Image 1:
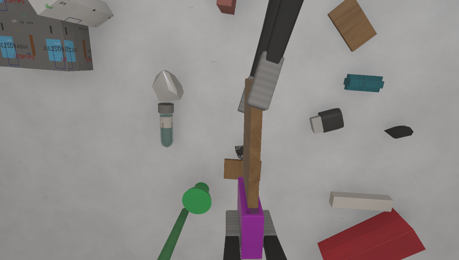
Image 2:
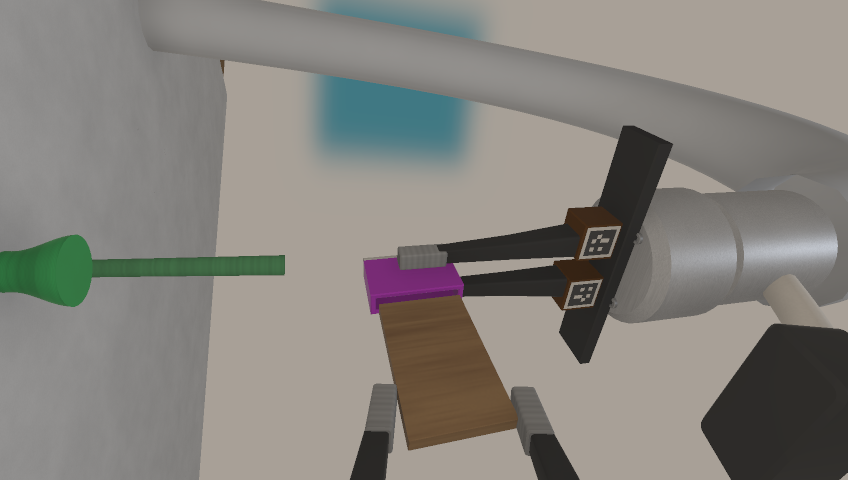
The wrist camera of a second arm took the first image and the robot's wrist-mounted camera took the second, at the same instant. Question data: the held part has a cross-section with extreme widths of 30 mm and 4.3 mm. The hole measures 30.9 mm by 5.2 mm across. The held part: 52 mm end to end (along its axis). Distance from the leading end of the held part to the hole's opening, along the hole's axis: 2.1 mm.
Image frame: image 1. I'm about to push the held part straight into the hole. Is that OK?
Yes. It's lined up and straight, so slide it straight in.

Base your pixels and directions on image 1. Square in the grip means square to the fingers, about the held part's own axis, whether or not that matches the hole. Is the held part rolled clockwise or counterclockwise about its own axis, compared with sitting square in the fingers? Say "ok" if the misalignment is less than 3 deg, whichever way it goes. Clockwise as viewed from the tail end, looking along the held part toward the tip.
ok
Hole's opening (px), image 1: [249, 193]
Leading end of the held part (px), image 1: [249, 189]
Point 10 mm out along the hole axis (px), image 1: [249, 174]
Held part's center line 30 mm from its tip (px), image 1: [251, 130]
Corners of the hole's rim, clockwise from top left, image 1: [241, 178], [250, 178], [258, 213], [246, 213]
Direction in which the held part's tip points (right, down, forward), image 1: [-0.01, 0.96, 0.26]
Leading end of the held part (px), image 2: [419, 303]
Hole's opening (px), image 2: [418, 300]
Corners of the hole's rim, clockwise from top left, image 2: [376, 299], [458, 289], [457, 300], [376, 310]
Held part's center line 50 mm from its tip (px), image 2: [462, 427]
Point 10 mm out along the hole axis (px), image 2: [424, 318]
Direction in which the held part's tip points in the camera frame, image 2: [-0.25, -0.52, 0.82]
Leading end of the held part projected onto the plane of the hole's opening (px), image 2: [418, 299]
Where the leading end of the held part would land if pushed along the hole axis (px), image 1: [249, 193]

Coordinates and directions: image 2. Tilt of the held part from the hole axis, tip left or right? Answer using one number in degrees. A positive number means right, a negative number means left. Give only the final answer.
0
